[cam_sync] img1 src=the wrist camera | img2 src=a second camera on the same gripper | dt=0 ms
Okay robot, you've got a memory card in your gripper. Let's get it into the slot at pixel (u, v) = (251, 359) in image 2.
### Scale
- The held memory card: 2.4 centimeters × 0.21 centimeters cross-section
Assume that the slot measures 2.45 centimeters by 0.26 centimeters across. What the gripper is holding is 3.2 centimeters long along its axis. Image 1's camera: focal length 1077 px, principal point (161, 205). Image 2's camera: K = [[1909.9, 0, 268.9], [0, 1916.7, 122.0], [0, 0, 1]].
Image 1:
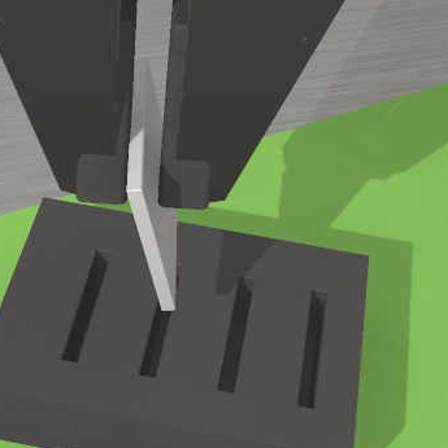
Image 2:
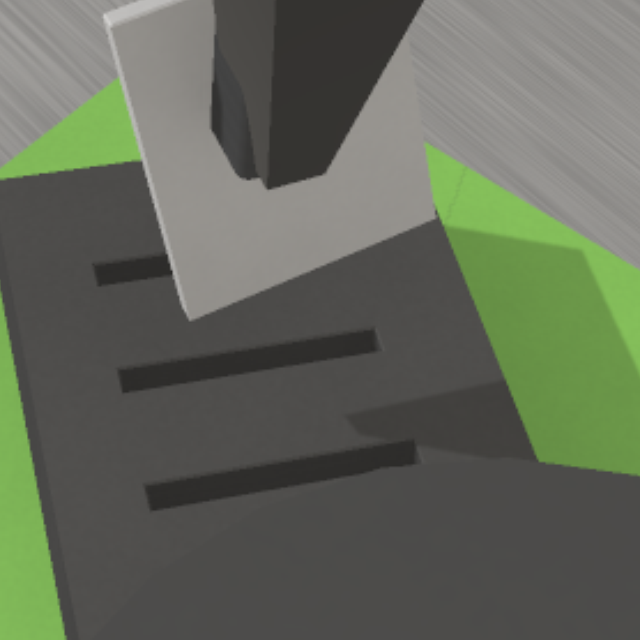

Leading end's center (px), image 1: (170, 247)
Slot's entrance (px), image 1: (161, 316)
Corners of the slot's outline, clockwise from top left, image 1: (168, 262), (182, 265), (155, 376), (139, 373)
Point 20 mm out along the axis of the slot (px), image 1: (169, 235)
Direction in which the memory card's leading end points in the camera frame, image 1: [0.15, 0.58, 0.80]
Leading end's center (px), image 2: (310, 263)
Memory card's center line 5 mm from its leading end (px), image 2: (301, 221)
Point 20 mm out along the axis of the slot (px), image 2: (263, 214)
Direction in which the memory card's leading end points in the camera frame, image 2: [0.17, 0.77, 0.61]
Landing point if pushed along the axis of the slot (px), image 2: (301, 348)
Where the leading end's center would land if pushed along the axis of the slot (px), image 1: (165, 295)

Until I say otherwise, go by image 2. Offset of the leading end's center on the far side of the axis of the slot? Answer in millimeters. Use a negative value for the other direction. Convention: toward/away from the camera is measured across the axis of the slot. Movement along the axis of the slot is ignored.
1.8

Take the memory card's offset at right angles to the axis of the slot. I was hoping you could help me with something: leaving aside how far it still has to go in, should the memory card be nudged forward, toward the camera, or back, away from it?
forward

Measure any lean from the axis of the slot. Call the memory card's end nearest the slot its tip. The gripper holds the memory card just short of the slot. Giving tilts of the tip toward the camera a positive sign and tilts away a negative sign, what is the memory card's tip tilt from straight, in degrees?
+6°

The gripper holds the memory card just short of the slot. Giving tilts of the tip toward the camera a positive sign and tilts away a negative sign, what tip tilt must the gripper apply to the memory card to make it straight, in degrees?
-6°

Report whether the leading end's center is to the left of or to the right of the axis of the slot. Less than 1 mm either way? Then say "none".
Right

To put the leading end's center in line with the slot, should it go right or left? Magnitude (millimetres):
4.5 mm left

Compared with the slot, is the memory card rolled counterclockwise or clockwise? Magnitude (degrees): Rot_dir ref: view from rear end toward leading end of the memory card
9° counterclockwise

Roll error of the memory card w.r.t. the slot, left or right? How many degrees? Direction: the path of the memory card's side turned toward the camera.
9° right
